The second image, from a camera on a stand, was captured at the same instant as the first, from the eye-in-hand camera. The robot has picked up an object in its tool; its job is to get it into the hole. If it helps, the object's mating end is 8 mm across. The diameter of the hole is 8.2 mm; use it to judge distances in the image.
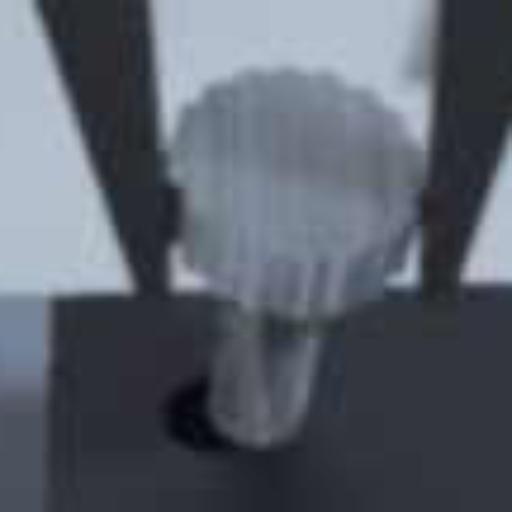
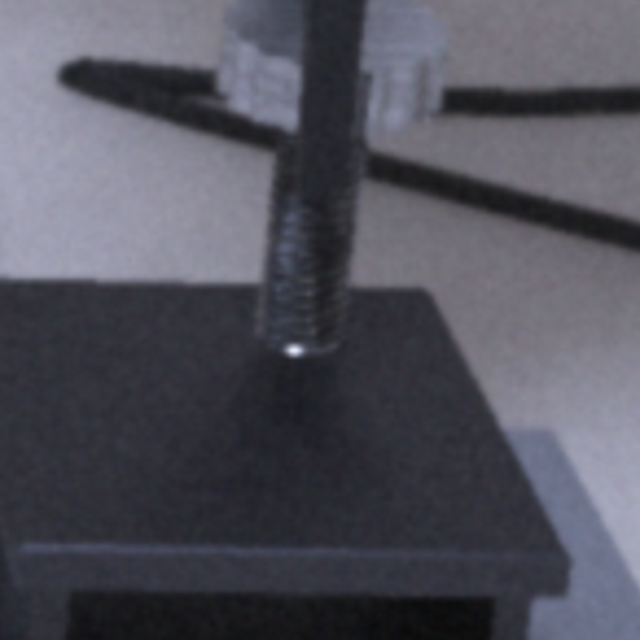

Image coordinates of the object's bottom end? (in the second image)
[298, 336]
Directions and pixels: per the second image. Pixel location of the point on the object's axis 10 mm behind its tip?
[310, 234]
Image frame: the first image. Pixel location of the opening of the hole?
[209, 414]
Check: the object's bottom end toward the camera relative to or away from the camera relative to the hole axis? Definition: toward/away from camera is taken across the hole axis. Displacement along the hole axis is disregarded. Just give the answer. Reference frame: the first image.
Toward
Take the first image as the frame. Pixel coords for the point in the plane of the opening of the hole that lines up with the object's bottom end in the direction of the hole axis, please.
[257, 421]
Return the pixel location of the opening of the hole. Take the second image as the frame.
[299, 336]
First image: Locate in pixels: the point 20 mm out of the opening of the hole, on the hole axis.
[200, 256]
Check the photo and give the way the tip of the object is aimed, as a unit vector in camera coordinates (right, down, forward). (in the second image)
[-0.07, 0.86, 0.51]
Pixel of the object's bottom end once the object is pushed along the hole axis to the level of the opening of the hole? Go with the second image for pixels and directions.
[297, 352]
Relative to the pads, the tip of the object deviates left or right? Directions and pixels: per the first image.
Left
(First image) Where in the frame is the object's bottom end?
[256, 410]
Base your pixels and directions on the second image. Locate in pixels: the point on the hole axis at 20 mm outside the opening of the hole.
[320, 121]
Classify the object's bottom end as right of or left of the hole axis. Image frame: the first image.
Right
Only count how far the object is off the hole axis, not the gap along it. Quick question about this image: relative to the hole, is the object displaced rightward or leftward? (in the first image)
It's displaced rightward.
